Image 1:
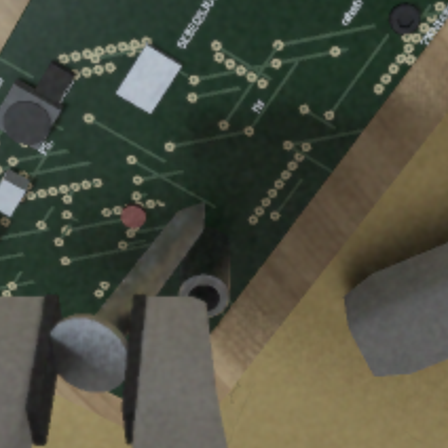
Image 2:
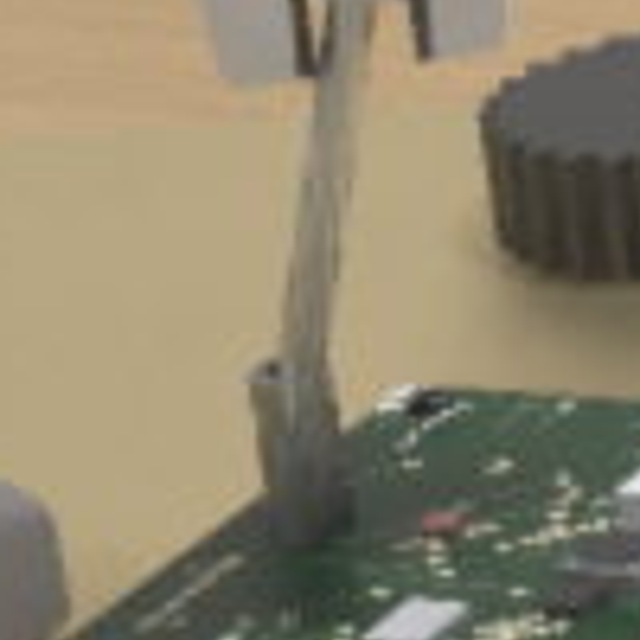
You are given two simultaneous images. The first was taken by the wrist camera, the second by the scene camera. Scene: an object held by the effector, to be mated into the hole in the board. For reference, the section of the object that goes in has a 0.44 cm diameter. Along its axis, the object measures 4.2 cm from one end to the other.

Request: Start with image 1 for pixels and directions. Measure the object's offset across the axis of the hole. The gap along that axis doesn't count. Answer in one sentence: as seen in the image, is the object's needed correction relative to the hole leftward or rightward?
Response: Its needed correction is rightward.

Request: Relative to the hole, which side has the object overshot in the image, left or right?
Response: Left

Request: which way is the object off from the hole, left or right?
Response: left

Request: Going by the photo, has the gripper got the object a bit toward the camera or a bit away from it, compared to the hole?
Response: A bit toward the camera, 15.9 mm.

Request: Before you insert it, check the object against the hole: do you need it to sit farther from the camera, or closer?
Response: Farther

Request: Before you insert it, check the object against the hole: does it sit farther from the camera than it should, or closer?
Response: Closer

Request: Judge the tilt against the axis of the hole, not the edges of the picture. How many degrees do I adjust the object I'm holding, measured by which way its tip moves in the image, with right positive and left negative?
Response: -16°
